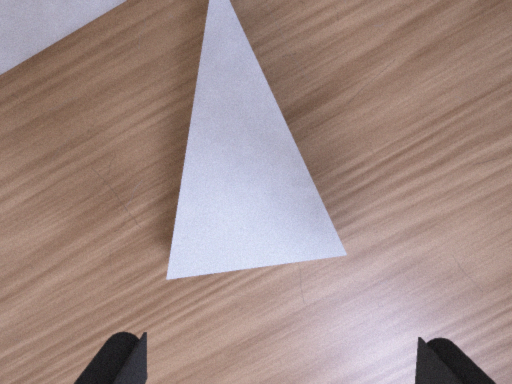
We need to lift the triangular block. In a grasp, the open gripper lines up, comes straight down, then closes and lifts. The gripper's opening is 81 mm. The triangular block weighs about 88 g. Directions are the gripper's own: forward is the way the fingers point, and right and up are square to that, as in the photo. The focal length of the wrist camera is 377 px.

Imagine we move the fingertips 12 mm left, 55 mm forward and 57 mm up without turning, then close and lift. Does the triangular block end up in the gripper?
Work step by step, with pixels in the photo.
Open fingertips: [155, 160] and [343, 164]
Their height above the table: 12 mm
Way in: clear.
The fingers overlap it by 9 mm from their tips.
Width at the pads: 53 mm
Once gripped, the pads press on it about 20° from head-on.
Weight: about 88 g
Center of mass: [243, 171], 4 mm horizontally from the middle of where it's gripped
The pads can hold that.
Answer: Yes.
